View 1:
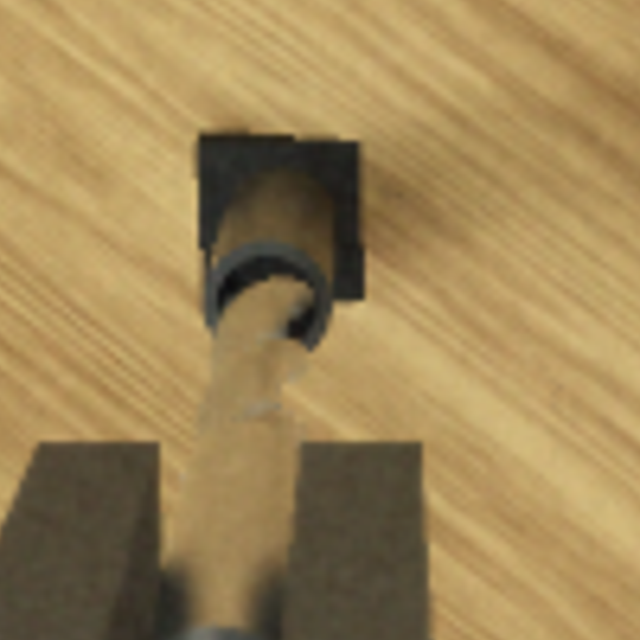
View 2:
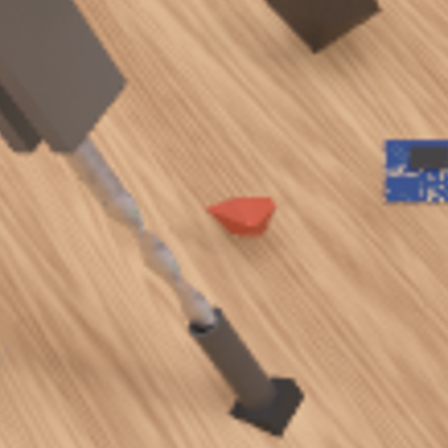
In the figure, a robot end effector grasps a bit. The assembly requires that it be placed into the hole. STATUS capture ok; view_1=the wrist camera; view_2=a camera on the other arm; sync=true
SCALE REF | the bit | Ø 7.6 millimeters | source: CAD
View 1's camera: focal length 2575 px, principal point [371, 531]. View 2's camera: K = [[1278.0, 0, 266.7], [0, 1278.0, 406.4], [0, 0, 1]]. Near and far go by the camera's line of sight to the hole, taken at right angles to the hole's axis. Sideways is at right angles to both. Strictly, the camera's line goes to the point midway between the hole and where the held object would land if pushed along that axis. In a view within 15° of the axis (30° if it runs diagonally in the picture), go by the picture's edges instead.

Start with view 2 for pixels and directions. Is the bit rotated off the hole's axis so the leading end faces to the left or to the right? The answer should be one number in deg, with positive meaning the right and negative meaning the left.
0

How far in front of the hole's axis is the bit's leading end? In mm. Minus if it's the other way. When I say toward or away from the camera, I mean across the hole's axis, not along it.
0

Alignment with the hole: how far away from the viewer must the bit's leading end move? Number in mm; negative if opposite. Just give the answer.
0

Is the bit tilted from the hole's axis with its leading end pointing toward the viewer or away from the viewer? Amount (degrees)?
0°

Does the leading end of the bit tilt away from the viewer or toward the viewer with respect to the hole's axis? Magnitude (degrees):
0°

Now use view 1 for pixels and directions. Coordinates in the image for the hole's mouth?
[267, 304]

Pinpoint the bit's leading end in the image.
[267, 304]

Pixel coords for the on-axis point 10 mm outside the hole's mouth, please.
[262, 335]

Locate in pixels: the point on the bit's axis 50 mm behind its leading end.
[243, 491]

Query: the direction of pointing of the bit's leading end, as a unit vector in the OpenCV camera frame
[-0.01, -0.32, 0.95]

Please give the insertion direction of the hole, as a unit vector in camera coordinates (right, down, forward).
[0.00, -0.32, 0.95]

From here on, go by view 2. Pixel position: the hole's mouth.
[205, 321]

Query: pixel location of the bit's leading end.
[204, 321]

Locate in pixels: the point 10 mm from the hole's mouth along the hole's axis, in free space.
[186, 296]

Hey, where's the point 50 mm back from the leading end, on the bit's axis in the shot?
[103, 183]

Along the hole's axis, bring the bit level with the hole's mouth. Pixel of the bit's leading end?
[205, 321]

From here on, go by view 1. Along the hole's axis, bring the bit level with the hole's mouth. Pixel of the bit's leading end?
[267, 303]
